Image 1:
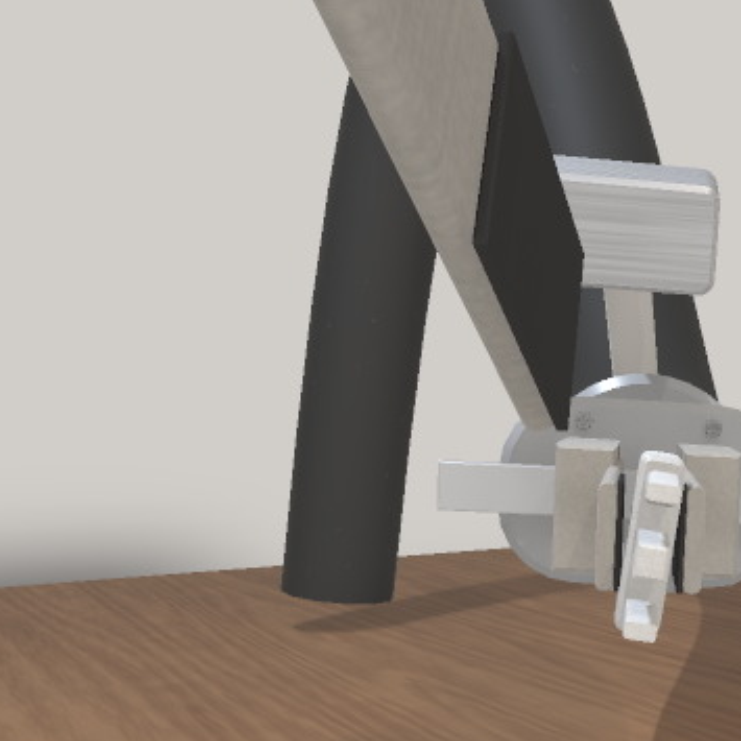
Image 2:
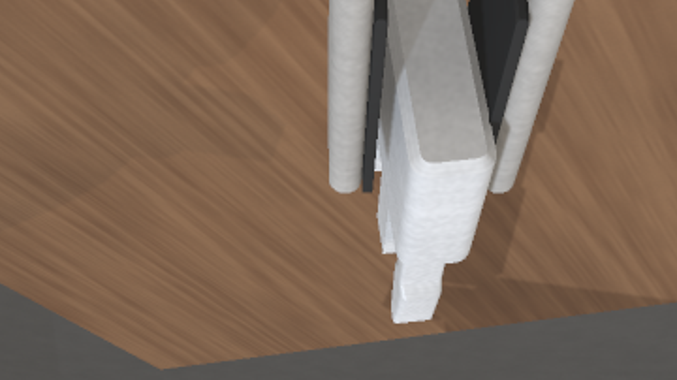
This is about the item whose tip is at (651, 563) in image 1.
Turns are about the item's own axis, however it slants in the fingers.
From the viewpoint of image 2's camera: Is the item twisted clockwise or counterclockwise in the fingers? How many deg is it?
7° counterclockwise
